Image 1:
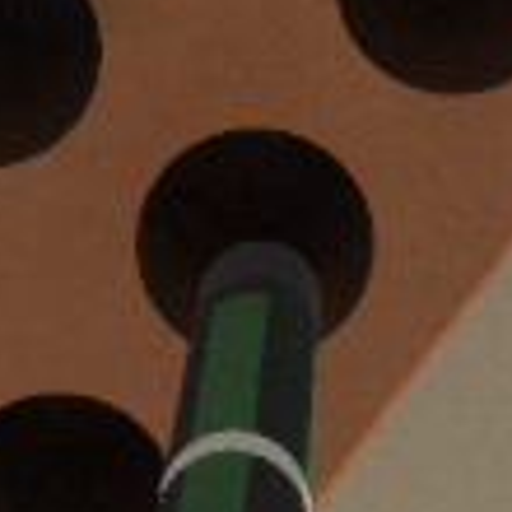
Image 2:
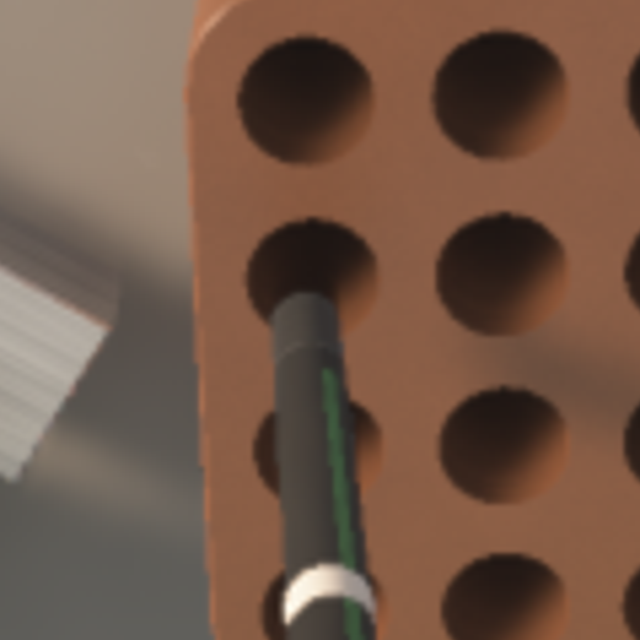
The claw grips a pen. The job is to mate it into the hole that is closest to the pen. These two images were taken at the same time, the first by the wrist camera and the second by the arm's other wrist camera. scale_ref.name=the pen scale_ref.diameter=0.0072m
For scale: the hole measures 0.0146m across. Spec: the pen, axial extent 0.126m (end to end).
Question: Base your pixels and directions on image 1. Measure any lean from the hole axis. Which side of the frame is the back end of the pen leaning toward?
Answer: Left
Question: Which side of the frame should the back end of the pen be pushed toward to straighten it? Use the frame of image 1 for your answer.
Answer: Right
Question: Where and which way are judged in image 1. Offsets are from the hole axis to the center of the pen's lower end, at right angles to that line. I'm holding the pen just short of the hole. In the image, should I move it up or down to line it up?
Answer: up
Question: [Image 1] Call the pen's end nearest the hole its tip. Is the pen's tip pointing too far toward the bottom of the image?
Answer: Yes
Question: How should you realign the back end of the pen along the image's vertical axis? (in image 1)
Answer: Tilt it down
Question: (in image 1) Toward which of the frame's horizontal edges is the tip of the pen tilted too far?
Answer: Toward the bottom edge
